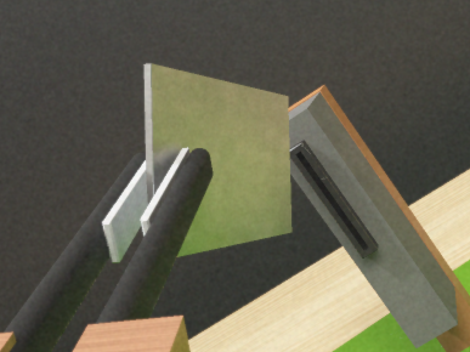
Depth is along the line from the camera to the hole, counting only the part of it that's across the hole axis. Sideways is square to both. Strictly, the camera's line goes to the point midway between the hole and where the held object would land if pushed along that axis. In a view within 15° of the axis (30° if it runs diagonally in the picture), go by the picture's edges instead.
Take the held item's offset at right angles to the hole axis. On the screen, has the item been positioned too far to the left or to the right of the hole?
It has been positioned too far to the left.
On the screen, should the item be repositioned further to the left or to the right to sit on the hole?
It should be repositioned further to the right.
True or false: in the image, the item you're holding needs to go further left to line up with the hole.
False
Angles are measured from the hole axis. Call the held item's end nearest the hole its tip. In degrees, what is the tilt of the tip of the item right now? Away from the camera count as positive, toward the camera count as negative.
+9°
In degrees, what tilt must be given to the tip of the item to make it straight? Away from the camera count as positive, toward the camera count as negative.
-9°
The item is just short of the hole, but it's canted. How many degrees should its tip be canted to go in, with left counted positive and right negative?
+18°
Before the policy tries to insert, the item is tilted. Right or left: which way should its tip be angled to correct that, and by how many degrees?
Left, 18 degrees
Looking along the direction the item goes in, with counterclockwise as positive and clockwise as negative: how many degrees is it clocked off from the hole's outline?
-29°
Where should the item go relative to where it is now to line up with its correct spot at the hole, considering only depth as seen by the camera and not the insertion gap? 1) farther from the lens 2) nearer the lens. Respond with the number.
1
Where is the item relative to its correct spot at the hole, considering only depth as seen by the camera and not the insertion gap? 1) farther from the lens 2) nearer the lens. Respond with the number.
2
